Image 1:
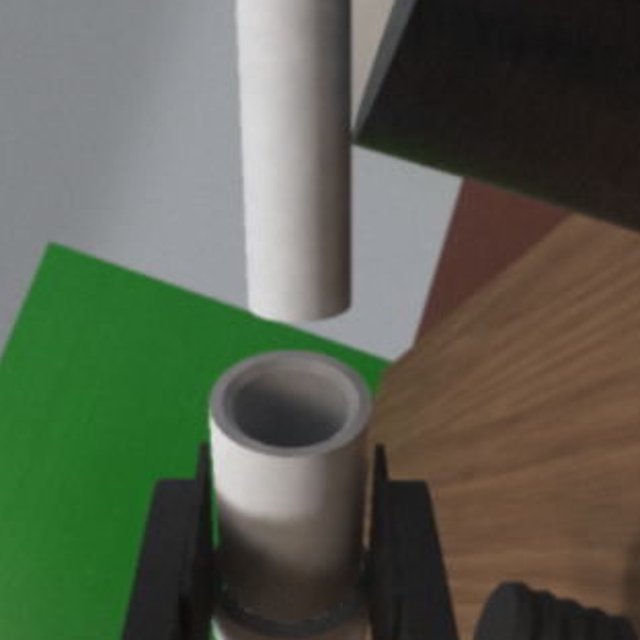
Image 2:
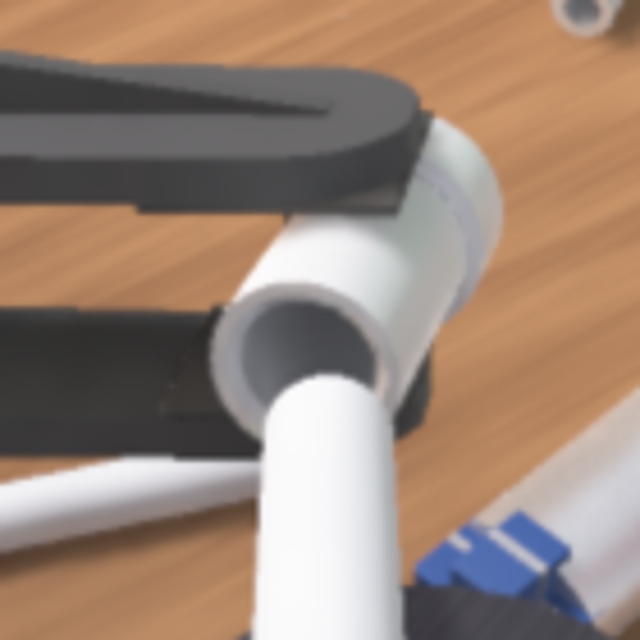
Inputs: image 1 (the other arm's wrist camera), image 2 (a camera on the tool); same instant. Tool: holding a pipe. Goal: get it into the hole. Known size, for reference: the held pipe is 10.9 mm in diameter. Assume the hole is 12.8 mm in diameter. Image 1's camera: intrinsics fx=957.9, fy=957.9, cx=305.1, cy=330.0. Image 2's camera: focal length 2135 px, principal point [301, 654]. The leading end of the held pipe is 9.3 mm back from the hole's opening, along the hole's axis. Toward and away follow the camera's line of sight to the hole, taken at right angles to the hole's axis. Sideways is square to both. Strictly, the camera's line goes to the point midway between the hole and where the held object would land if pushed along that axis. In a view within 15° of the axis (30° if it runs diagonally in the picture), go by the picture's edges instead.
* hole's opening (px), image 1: [290, 400]
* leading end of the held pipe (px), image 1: [300, 304]
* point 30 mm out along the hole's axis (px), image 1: [290, 145]
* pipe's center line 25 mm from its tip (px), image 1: [295, 60]
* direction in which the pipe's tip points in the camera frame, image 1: [0.02, 0.93, 0.36]
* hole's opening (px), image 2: [305, 371]
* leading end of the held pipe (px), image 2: [328, 435]
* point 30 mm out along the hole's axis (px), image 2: [199, 546]
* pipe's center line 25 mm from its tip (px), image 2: [328, 587]
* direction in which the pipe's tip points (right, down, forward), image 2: [0.01, -0.55, 0.84]
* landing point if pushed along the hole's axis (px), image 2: [357, 384]
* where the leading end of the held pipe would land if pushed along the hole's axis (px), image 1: [299, 372]
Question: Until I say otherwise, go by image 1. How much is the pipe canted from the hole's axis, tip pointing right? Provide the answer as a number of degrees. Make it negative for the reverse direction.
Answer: 1
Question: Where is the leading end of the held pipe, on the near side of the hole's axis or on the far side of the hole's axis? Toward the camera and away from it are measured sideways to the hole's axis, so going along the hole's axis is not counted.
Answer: far side
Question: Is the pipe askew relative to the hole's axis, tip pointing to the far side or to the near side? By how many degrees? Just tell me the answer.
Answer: near side, 16°
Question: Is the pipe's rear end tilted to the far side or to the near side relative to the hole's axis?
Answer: far side
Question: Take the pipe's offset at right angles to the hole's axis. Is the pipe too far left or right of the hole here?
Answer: right
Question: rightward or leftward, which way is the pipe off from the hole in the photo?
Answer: rightward
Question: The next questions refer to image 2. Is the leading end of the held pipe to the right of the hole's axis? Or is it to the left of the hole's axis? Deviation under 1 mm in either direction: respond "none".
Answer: right
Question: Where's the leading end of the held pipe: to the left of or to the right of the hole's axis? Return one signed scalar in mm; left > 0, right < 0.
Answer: -4.6
